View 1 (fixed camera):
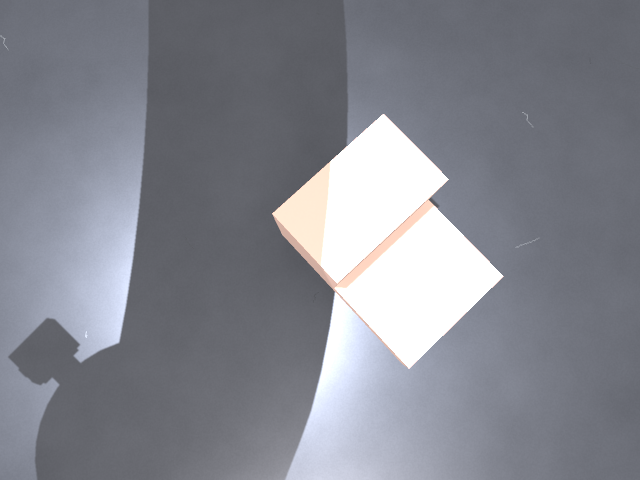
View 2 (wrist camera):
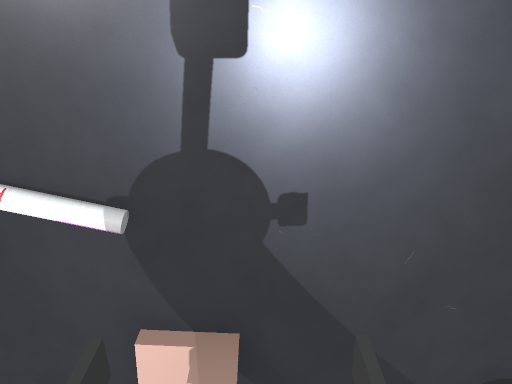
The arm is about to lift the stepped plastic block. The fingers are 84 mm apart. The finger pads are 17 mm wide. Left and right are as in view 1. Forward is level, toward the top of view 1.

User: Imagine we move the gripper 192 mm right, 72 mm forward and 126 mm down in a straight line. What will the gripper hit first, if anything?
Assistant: The stepped plastic block
